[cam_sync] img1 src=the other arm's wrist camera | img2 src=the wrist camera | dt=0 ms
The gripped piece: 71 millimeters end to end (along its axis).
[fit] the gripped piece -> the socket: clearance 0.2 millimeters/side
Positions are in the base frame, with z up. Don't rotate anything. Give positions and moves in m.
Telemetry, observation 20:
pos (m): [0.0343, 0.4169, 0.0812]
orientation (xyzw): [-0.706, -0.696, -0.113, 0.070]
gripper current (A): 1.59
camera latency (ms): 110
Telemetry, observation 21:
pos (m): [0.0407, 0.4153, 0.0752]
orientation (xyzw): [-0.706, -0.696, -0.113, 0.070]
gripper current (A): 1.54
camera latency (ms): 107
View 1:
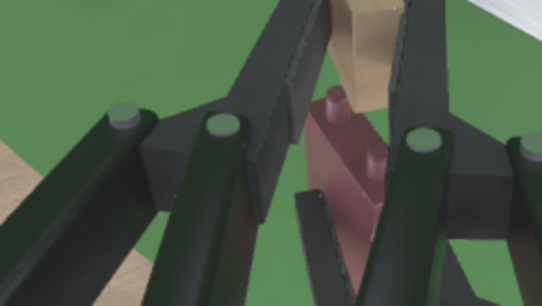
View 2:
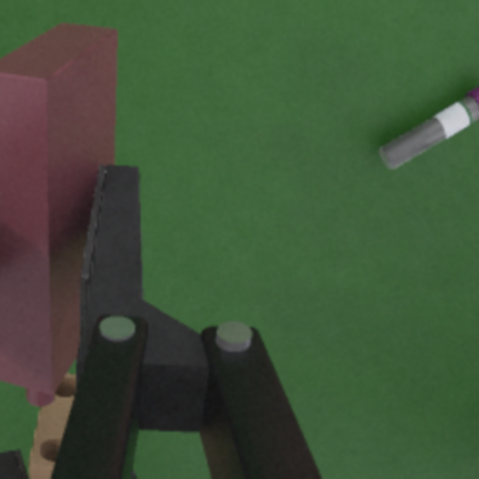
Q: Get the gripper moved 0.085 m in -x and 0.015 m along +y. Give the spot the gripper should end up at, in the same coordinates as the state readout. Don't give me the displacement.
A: [-0.0443, 0.4303, 0.0752]

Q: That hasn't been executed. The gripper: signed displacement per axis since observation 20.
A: [0.0064, -0.0016, -0.0060]

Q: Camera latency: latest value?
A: 107 ms
